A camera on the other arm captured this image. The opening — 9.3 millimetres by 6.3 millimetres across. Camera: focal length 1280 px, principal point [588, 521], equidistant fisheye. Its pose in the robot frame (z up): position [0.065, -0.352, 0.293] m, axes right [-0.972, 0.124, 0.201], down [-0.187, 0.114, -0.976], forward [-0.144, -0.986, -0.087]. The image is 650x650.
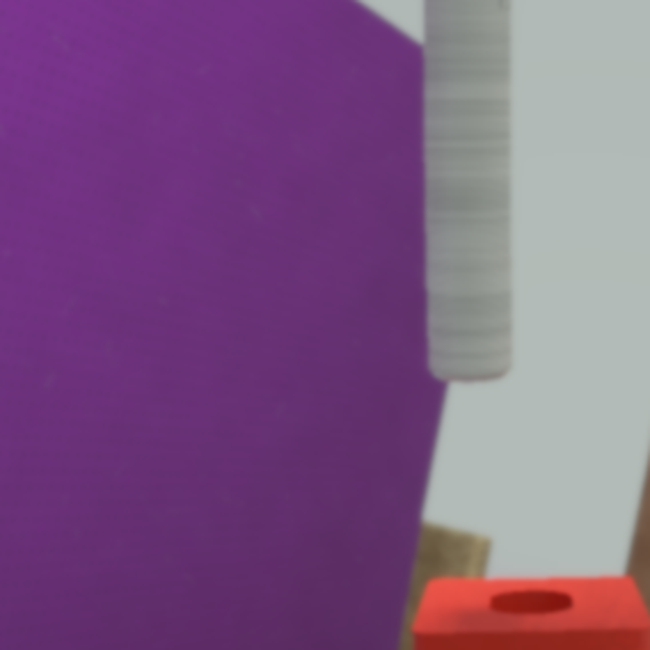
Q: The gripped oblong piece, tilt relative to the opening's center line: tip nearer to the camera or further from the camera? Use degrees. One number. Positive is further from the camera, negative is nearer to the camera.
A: 11
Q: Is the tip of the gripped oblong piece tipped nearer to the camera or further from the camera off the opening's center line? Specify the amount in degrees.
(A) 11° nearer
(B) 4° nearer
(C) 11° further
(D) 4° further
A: C
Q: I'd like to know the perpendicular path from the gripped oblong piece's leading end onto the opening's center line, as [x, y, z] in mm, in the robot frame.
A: [-4.0, -0.1, 0.9]
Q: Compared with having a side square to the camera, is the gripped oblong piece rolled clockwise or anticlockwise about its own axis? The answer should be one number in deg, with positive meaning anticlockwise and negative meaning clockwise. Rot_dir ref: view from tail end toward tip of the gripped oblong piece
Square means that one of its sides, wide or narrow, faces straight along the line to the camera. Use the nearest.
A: 0
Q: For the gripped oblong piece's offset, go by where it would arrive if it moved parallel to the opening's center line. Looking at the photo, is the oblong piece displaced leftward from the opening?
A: Yes
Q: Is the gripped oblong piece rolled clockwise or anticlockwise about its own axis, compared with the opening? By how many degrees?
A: Anticlockwise, 2°
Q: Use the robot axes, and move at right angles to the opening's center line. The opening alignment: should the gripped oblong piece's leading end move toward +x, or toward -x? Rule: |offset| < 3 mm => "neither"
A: -x
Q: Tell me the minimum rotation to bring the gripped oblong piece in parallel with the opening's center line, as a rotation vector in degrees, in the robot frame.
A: [10, 0, -2]
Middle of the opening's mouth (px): [531, 601]
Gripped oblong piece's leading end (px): [471, 371]
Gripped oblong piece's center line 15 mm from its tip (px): [468, 165]
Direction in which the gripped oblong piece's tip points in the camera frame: [0.00, 0.95, 0.32]
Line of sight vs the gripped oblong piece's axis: 78°
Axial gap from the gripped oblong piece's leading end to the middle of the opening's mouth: 17 mm
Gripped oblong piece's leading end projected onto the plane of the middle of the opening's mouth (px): [477, 603]
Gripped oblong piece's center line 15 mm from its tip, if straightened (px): [468, 167]
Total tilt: 11°
